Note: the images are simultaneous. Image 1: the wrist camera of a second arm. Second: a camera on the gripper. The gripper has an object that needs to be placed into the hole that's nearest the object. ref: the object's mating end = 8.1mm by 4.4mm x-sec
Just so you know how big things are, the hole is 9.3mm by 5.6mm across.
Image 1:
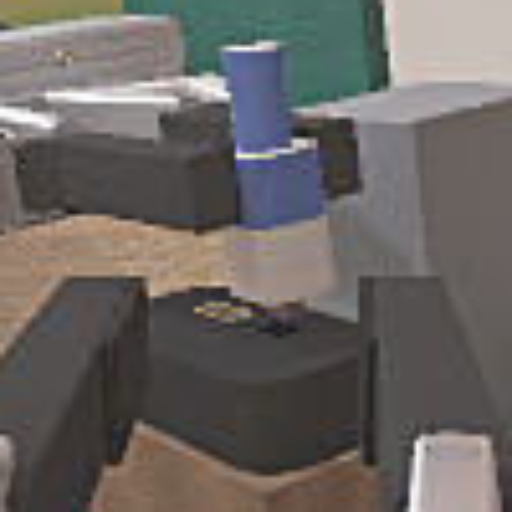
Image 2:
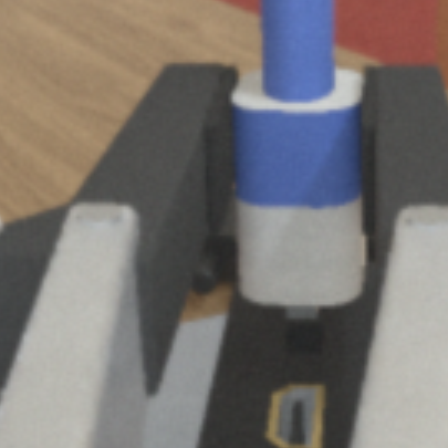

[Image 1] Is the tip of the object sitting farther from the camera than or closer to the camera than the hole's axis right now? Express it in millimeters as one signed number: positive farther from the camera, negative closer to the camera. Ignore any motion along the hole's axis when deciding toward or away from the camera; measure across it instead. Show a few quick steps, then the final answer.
Image 1: tip at (285, 313), hole at (280, 329)
Image 2: tip at (304, 306), hole at (304, 337)
Let g be the gap along the axis, d the offset away from image 1's camera, and s the offset to the right in image 1
s ≈ 1.5 mm
In image 1 it looks 3.1 mm out along the axis: 0.96 g + 0.29 d = 3.1
In image 2 it looks 4.8 mm out along the axis: 0.87 g - 0.39 d + 0.28 s = 4.8
Solving: g = 4.0 mm, d = -2.4 mm
Final answer: -2.4

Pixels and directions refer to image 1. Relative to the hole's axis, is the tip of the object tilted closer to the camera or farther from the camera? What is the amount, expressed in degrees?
0 degrees
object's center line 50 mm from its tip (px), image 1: (253, 67)
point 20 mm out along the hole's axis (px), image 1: (267, 235)
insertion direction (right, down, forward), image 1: [0.12, 0.97, 0.23]
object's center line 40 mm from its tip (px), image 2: (298, 48)
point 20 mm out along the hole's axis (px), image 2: (301, 215)
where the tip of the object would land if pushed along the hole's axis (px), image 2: (304, 328)
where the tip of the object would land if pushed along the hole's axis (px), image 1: (288, 332)

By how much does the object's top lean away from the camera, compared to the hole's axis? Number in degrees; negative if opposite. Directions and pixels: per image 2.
0

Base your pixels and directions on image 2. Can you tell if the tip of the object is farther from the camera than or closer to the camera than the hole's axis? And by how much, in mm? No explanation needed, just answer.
farther, 2.8 mm
